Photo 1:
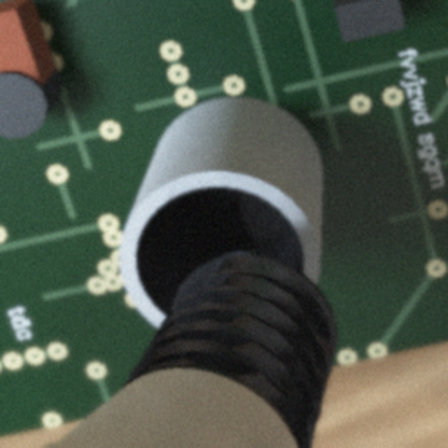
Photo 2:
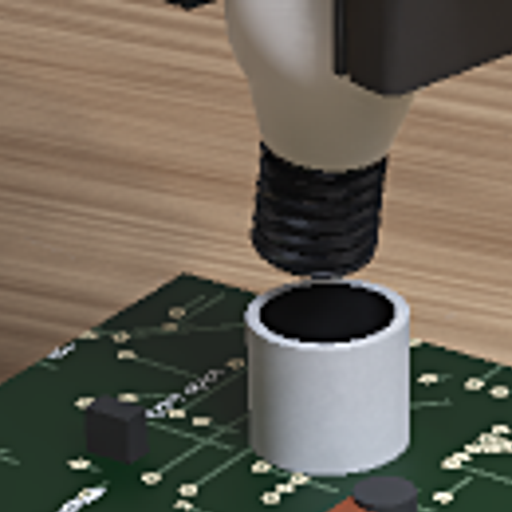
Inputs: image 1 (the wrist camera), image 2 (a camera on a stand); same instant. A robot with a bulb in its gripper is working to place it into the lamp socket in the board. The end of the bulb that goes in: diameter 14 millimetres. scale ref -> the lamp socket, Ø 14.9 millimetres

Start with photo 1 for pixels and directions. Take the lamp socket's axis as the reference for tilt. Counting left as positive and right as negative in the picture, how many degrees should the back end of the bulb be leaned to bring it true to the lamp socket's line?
-10.8°
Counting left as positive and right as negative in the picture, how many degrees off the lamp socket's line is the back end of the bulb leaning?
10.8°
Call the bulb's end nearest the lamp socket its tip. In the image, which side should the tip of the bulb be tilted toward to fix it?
Left
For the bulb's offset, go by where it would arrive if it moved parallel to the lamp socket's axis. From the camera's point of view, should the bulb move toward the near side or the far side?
Toward the near side.
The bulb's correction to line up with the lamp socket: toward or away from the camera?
Toward
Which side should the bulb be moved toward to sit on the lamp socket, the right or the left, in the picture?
left
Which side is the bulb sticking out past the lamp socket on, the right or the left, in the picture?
right
